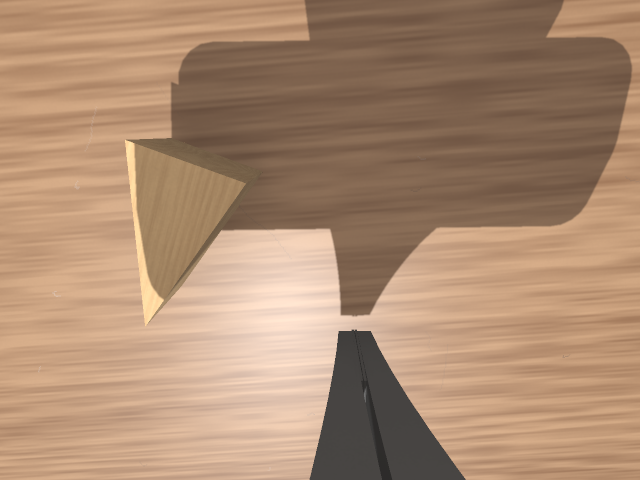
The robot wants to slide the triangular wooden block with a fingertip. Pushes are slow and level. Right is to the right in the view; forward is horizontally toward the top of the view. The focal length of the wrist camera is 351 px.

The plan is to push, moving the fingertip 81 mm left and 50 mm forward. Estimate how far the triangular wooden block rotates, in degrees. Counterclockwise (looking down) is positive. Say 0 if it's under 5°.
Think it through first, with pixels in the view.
The push goes from (354, 339) to (125, 212).
In the view, it goes mostly left.
The center of mass is at (190, 210).
The push's line passes below the center of mass.
Pushing left, below the center of mass, turns it clockwise.
Answer: -66

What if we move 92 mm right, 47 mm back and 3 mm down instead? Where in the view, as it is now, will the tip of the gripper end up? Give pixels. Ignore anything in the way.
(560, 428)
